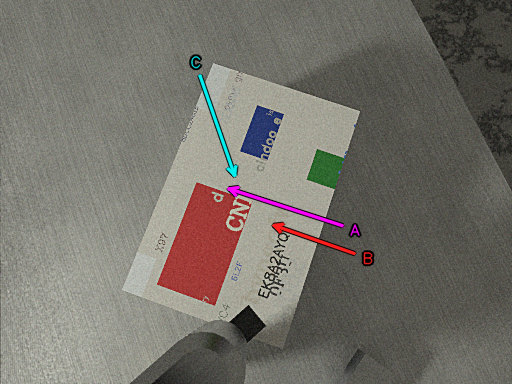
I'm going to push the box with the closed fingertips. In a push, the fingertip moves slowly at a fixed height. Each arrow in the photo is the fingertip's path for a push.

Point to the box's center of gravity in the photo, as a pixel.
(247, 209)

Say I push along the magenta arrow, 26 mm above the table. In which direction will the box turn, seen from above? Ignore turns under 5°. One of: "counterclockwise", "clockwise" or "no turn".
counterclockwise
